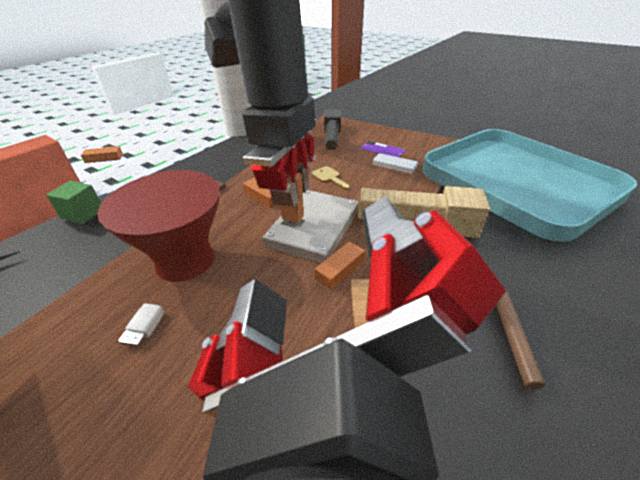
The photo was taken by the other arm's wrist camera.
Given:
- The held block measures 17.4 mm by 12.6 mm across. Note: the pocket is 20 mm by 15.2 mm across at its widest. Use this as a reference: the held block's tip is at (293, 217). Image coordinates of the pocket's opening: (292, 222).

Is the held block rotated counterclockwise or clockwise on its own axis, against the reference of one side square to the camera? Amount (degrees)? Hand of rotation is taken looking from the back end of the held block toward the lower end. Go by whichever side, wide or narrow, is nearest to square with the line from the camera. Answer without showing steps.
27° clockwise
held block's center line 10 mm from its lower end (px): (292, 209)
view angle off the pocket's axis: 53°
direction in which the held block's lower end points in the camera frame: [0.02, 0.76, 0.65]
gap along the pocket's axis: 5.5 mm
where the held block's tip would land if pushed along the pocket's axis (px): (293, 222)
